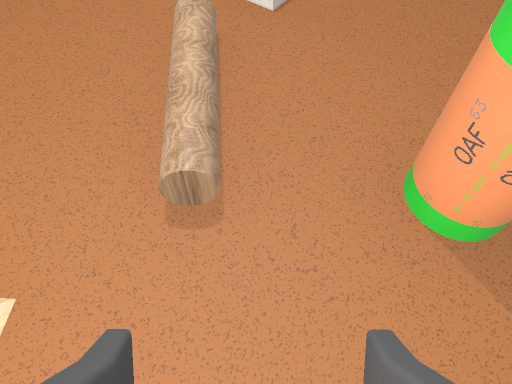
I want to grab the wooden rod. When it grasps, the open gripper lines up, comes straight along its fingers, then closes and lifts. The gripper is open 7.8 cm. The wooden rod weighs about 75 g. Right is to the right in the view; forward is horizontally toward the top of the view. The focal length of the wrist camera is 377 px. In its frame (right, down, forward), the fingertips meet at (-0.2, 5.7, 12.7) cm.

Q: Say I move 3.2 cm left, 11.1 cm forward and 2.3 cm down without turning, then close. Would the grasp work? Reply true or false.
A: true

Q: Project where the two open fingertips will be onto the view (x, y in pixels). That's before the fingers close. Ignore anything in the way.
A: (121, 153) and (263, 154)

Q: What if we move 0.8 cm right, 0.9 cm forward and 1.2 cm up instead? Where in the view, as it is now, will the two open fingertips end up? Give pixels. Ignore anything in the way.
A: (153, 323) and (393, 324)

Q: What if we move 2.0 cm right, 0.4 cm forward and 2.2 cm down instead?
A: (199, 362) and (399, 362)
